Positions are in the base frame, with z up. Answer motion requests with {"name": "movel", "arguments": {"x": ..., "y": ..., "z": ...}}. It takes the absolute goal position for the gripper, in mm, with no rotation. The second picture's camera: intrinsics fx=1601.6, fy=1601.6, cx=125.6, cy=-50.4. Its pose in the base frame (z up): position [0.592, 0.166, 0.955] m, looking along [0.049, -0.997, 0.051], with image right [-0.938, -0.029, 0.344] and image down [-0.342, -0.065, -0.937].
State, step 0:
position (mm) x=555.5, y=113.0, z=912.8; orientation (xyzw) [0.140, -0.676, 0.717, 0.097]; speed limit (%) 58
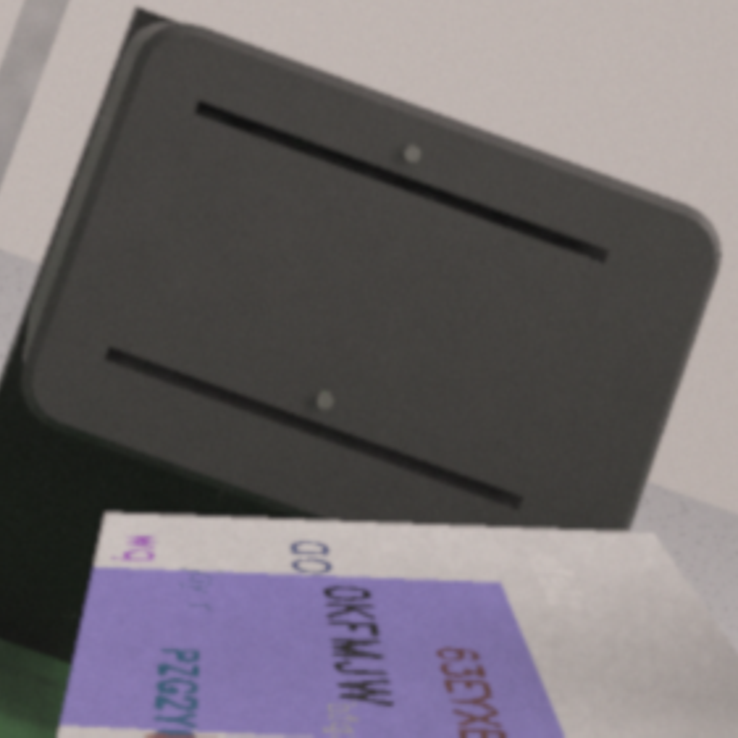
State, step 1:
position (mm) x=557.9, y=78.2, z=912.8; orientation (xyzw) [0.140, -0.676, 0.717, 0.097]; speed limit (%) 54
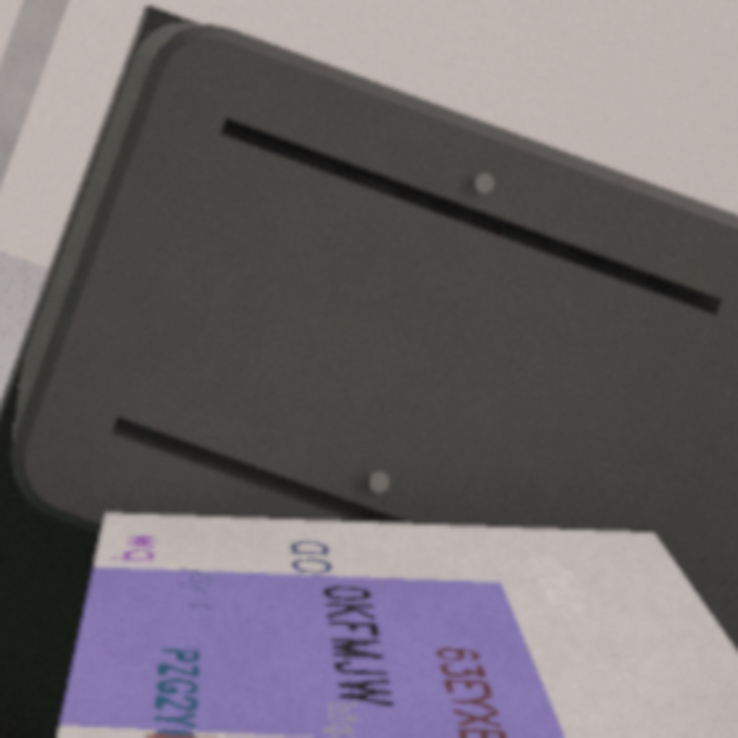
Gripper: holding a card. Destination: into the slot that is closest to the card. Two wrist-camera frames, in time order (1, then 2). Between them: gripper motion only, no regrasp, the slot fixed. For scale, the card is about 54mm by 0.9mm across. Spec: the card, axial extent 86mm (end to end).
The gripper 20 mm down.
{"name": "movel", "arguments": {"x": 557.9, "y": 78.2, "z": 892.8}}
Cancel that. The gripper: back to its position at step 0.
{"name": "movel", "arguments": {"x": 555.5, "y": 113.0, "z": 912.8}}
